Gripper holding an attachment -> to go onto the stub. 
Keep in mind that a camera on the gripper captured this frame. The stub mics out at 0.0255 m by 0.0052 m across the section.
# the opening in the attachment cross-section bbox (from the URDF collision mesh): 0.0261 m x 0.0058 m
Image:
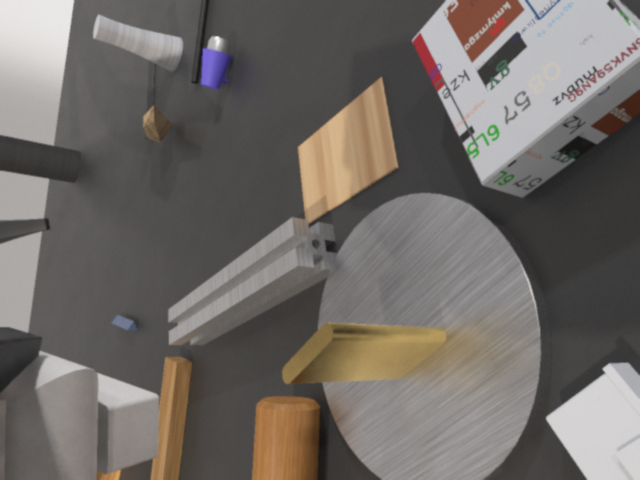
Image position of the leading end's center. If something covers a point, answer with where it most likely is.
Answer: (115, 407)
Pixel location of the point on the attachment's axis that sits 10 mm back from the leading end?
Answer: (65, 419)
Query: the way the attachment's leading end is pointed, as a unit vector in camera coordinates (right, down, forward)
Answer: [0.65, 0.02, 0.76]
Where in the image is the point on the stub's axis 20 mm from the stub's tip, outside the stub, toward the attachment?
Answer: (237, 354)
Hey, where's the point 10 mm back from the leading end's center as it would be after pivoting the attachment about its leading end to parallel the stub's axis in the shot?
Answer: (61, 410)
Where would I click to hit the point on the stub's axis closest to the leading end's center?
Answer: (121, 355)
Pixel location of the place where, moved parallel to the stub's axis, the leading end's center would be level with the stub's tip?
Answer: (303, 395)
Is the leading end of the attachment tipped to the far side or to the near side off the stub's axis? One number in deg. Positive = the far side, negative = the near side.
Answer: 12
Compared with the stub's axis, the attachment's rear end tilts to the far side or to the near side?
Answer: near side
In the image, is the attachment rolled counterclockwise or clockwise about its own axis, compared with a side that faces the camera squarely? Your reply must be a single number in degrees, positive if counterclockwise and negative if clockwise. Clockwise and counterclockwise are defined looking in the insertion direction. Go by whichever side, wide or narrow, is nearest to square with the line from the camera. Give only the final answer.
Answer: -19
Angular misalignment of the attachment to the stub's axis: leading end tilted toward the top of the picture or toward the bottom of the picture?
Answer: up
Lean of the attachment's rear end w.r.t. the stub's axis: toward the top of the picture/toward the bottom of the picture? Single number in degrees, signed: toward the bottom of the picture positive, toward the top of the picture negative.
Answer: 9
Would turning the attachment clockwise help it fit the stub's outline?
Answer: No.
